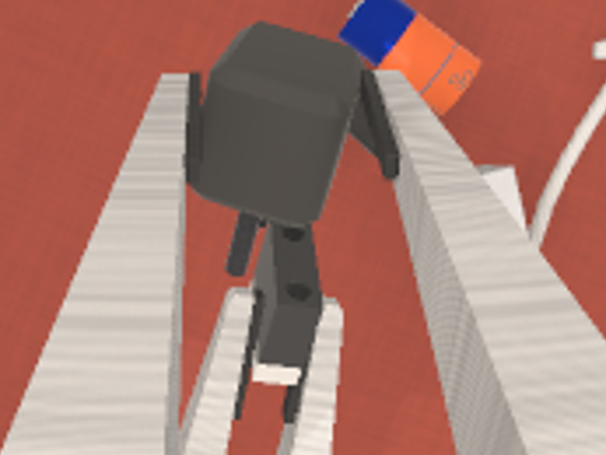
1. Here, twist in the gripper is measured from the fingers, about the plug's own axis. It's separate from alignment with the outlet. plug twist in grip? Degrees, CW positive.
+16°
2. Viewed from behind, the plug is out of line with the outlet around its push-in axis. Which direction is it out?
Clockwise
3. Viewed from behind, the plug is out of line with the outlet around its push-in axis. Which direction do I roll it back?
Counterclockwise
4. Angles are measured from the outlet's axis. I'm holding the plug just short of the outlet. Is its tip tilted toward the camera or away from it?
Toward the camera.
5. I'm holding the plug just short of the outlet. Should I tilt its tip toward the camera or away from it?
Away from the camera.
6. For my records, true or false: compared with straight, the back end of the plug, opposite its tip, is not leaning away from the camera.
False
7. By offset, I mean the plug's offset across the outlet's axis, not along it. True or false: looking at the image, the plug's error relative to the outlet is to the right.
False
